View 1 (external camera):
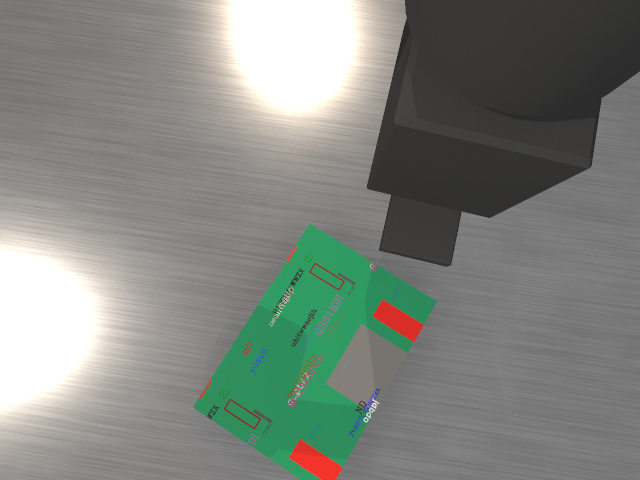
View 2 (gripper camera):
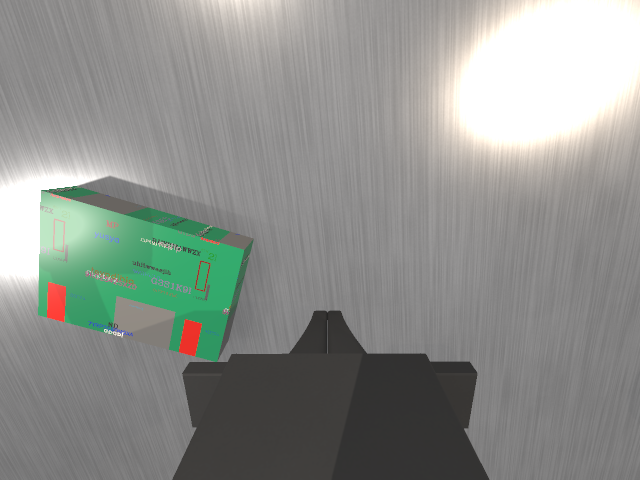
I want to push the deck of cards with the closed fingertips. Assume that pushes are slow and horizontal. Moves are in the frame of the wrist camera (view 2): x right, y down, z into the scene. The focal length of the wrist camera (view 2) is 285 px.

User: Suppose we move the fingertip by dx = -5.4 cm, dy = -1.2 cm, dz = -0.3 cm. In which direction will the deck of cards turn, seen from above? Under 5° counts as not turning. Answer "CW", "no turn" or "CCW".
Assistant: no turn

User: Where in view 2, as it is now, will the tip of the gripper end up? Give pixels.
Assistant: (216, 290)

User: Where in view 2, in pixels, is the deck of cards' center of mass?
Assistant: (148, 276)

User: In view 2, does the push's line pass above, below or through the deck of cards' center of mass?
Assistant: Through it

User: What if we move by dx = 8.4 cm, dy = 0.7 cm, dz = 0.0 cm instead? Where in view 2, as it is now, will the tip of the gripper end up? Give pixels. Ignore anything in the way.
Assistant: (496, 328)

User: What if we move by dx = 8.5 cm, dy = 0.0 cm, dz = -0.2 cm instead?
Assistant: (502, 315)

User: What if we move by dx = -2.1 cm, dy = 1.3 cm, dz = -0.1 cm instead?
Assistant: (285, 341)
